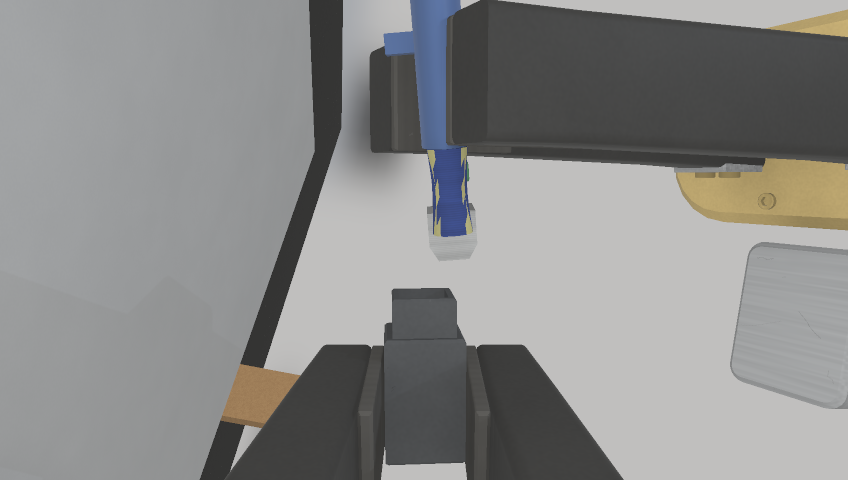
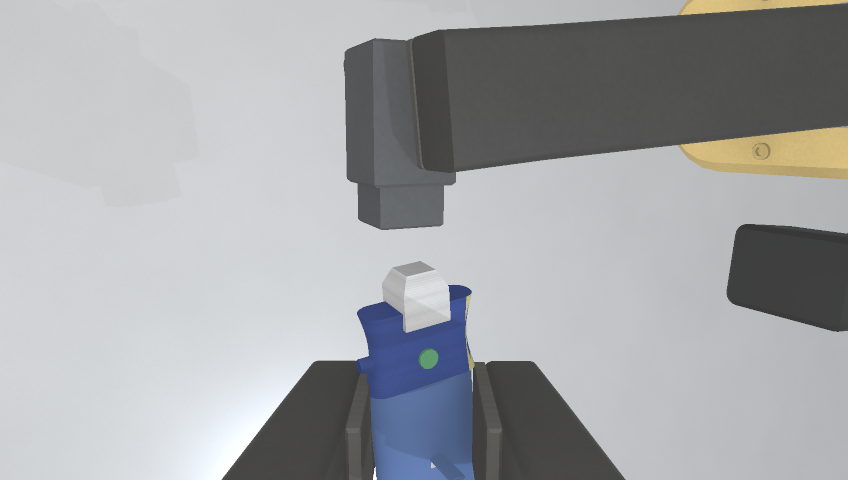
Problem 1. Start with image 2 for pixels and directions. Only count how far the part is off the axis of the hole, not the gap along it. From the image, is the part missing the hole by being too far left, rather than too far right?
No
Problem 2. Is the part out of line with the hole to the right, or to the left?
right
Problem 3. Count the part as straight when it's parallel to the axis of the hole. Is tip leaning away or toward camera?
toward
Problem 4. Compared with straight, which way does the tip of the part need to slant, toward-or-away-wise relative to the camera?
Away from the camera
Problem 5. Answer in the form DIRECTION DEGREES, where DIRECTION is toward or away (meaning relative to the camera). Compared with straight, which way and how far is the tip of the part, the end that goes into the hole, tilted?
toward 7
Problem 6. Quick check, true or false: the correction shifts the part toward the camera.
False
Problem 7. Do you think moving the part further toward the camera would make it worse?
Yes
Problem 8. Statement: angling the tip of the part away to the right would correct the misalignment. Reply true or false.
true
